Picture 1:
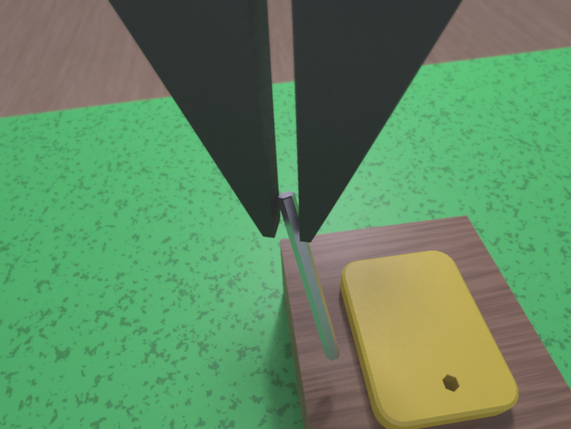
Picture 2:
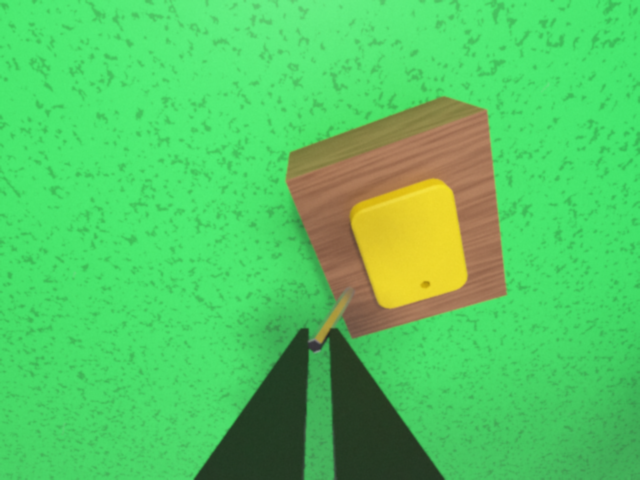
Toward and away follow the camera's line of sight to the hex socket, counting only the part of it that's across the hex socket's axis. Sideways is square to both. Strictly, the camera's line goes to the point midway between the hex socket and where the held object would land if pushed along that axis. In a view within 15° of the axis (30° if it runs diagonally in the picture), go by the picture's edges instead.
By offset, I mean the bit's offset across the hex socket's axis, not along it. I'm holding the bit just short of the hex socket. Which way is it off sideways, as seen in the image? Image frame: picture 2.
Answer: Left.
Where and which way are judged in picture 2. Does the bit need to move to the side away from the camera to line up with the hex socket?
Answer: Yes
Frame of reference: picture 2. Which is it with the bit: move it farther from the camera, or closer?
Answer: Move it farther from the camera, 13.4 mm.
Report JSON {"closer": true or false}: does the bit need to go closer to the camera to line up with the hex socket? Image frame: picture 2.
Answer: {"closer": false}
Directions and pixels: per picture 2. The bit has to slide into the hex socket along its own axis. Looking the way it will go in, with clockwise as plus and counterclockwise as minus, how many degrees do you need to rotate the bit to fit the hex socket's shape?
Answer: -20°
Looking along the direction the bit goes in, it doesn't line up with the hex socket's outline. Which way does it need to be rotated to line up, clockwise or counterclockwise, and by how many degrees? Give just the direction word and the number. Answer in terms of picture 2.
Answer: counterclockwise 20
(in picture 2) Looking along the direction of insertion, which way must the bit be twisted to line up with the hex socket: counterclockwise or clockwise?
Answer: counterclockwise
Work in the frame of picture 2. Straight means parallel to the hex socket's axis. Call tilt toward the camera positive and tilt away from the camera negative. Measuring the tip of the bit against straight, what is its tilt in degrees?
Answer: -25°
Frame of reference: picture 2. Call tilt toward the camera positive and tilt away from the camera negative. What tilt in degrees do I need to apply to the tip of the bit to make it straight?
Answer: +25°
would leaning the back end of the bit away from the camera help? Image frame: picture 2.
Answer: yes
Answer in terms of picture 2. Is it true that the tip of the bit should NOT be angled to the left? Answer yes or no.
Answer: no
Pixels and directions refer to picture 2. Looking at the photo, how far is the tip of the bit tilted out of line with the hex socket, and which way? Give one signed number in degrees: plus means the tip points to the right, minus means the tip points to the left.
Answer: 10°
